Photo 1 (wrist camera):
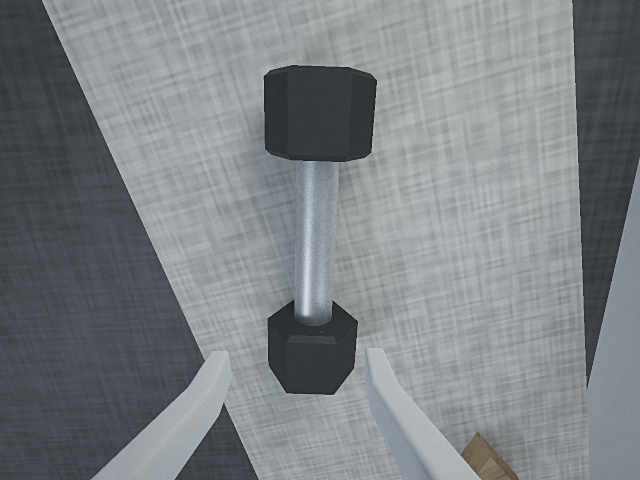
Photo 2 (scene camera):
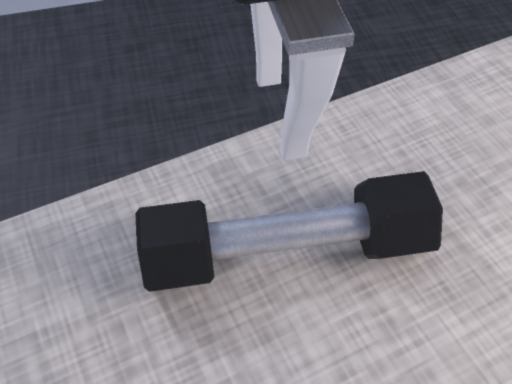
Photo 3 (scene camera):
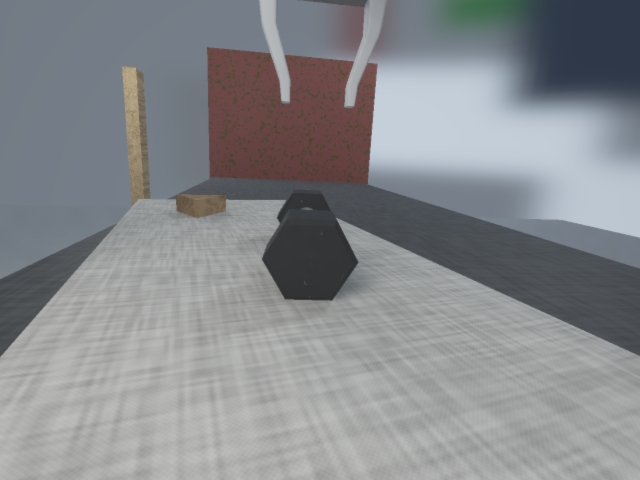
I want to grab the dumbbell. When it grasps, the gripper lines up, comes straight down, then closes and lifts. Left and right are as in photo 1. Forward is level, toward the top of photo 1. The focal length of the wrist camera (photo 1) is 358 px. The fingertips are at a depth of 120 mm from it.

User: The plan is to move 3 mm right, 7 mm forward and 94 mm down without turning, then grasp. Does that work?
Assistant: No

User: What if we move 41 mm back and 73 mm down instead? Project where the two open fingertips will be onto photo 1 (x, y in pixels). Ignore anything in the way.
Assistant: [267, 341] and [347, 339]

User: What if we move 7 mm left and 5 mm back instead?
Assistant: [209, 377] and [342, 375]

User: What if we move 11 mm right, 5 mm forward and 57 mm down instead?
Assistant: [281, 278] and [375, 276]

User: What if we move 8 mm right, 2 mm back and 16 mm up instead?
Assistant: [243, 408] and [396, 406]

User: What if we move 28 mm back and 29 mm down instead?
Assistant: [251, 374] and [354, 372]

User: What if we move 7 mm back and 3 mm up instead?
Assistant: [230, 389] and [364, 387]

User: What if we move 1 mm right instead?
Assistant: [232, 365] and [366, 363]
